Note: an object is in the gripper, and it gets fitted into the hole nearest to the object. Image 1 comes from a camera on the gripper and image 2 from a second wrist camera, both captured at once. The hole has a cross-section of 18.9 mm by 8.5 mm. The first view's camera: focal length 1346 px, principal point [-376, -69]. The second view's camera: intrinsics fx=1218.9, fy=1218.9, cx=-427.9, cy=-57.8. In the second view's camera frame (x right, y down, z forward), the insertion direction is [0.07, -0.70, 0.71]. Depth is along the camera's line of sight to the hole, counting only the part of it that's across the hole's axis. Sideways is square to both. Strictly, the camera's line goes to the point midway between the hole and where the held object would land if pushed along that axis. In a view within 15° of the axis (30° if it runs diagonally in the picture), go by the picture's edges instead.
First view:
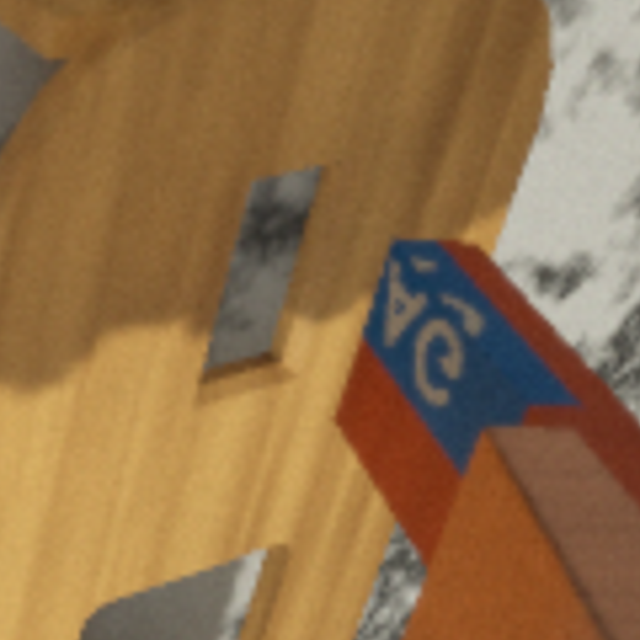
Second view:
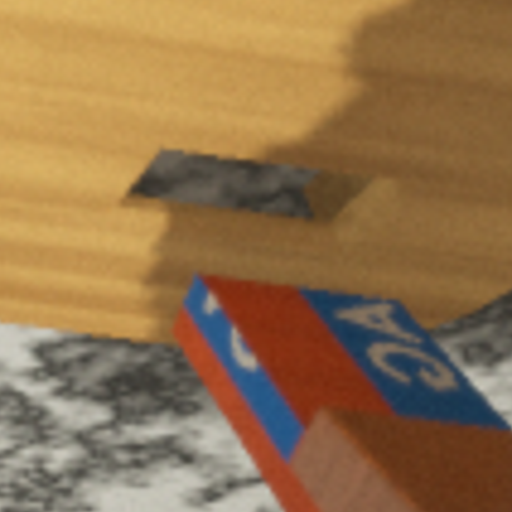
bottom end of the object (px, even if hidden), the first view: [398, 328]
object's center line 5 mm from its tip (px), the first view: [436, 379]
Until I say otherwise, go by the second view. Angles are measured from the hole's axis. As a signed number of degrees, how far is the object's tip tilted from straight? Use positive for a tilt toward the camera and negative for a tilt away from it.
-17°
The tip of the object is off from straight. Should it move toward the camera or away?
toward
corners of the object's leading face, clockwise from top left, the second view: [197, 275], [384, 300], [360, 345], [177, 321]
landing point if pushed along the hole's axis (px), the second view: [249, 226]
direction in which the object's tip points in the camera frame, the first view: [0.02, -0.40, 0.92]
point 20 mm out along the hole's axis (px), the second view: [351, 451]
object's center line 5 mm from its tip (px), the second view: [314, 356]
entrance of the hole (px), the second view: [256, 203]
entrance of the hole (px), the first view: [276, 284]
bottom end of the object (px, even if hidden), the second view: [280, 311]
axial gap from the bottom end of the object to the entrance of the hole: 8 mm
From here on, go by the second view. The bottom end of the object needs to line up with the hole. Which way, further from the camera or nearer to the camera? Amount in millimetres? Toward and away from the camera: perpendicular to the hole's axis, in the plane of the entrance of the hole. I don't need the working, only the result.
nearer, 3 mm
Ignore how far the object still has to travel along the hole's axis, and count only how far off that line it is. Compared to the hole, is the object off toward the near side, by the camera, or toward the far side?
Toward the far side, 3 mm.
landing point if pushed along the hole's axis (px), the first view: [314, 264]
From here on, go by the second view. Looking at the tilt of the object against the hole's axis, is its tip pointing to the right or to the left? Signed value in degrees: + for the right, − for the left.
-13
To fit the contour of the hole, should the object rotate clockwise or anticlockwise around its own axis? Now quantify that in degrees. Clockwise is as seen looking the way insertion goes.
0 deg
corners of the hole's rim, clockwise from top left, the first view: [260, 189], [352, 168], [291, 370], [205, 395]
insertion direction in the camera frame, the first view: [-0.35, -0.39, 0.85]
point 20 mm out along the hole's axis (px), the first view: [521, 483]
